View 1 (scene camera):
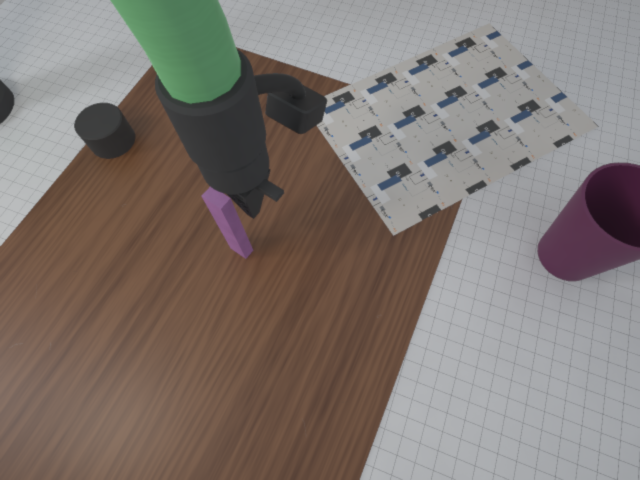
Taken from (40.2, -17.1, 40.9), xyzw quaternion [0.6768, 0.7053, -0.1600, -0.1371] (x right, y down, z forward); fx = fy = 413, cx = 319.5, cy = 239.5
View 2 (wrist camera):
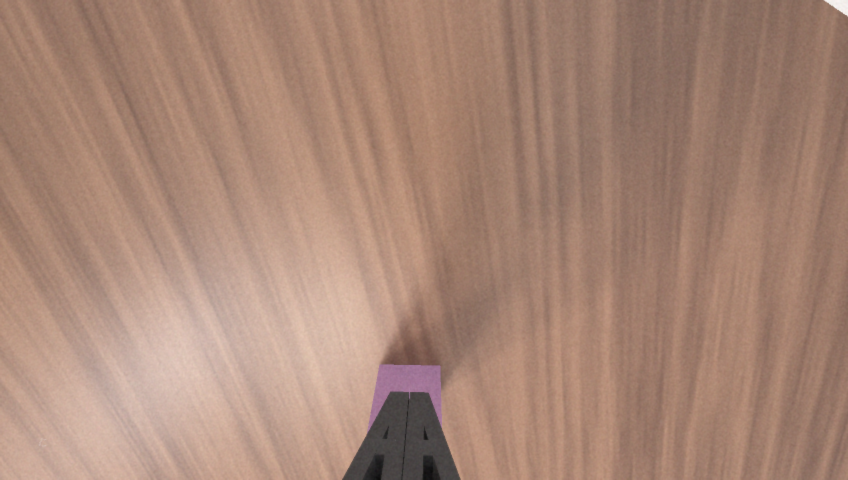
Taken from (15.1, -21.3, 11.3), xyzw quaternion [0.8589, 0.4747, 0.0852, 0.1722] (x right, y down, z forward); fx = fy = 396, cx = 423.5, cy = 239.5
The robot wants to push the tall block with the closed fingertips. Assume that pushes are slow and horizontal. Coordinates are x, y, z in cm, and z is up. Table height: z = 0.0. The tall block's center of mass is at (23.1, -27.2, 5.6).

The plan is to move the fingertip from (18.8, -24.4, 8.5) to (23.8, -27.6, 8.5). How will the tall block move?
It starts to tip over.
